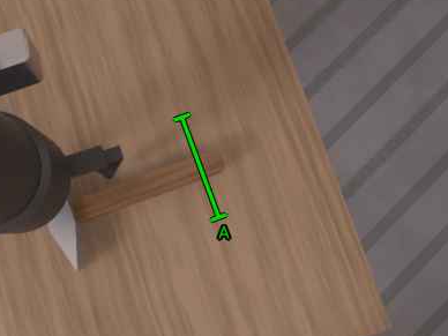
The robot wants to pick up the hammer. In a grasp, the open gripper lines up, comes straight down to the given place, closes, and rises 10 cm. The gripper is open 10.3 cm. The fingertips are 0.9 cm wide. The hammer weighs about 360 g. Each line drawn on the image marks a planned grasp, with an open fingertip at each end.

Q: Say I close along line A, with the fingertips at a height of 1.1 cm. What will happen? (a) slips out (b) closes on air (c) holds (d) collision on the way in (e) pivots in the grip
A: e
